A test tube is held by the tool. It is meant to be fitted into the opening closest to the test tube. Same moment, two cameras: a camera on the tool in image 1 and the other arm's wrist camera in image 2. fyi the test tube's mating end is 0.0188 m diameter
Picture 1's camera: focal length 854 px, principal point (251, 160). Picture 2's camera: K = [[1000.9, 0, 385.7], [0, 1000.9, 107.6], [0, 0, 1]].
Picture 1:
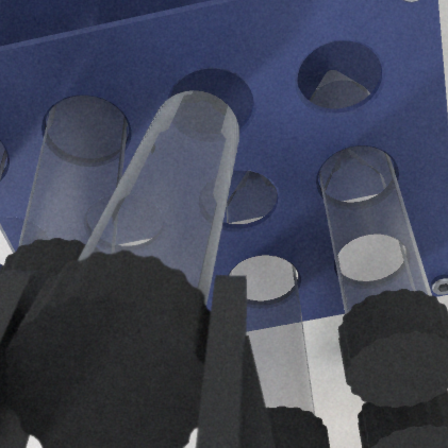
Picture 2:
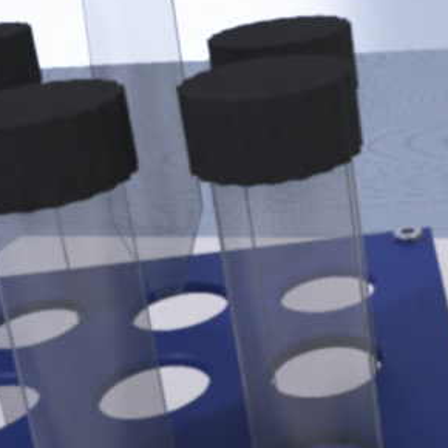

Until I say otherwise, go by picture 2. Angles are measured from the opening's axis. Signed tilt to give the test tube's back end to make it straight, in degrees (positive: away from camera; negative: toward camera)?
-19°
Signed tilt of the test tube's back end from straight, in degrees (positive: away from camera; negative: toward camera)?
+19°
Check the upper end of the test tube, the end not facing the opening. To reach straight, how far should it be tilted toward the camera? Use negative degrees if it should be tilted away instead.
19°
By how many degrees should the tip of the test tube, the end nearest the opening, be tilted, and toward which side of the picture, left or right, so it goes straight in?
2° to the right
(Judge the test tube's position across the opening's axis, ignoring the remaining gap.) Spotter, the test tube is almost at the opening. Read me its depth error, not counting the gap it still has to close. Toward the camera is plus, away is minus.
-0.9 mm
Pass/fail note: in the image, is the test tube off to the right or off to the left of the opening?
Off to the left
